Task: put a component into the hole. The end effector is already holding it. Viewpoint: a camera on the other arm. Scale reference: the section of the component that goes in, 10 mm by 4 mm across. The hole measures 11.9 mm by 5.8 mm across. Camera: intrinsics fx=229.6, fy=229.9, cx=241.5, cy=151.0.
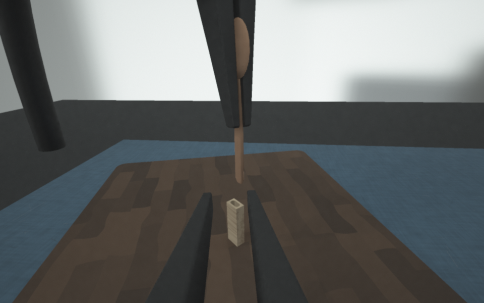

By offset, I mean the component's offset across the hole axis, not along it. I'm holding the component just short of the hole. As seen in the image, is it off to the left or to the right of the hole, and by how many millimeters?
To the right, 5 mm
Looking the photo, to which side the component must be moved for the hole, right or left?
Left
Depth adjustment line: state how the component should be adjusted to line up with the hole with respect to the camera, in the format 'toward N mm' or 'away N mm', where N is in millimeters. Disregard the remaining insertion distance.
away 6 mm
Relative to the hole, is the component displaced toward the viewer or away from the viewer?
Toward the viewer
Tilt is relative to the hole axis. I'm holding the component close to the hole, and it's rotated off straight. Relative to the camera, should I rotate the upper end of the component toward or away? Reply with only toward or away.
toward
